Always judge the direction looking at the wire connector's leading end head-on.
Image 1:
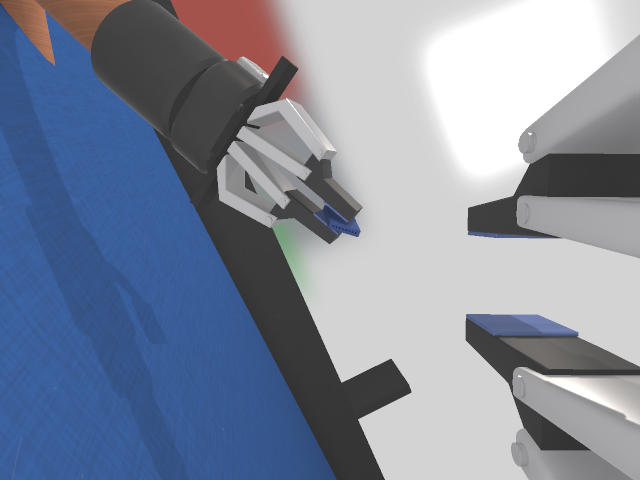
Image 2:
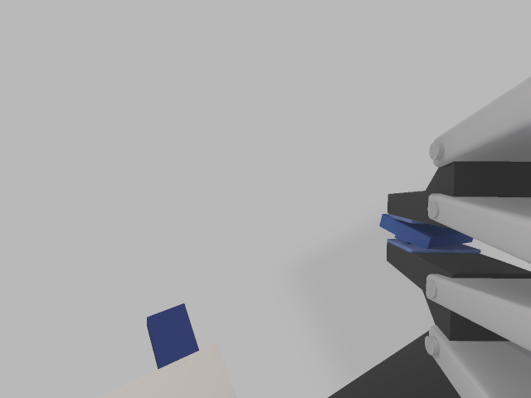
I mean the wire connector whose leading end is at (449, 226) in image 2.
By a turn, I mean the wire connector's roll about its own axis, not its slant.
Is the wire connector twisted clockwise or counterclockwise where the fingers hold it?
Counterclockwise

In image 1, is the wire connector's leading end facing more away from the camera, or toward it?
Toward
